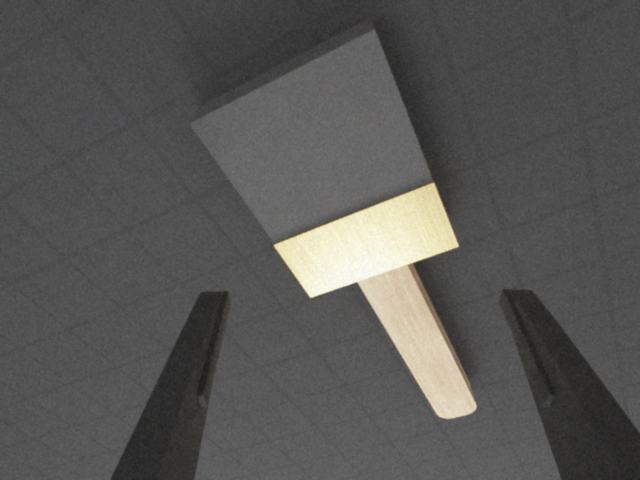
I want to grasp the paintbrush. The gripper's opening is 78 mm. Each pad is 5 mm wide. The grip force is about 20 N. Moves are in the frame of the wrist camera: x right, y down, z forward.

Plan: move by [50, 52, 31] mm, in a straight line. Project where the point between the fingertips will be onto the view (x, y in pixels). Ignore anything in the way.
[494, 428]

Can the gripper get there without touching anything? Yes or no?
Yes

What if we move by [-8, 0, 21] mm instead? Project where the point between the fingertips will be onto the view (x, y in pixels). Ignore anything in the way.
[334, 288]

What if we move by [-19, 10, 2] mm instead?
[300, 327]
